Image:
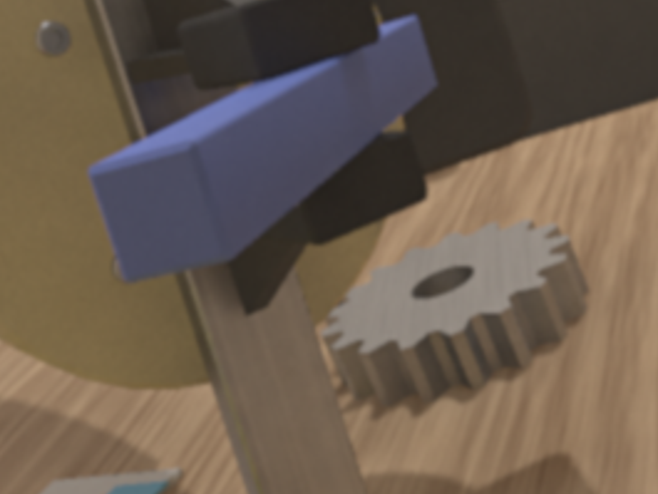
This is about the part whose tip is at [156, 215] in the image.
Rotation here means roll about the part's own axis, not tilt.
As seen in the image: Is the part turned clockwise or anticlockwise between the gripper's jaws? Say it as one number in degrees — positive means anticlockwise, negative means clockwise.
0
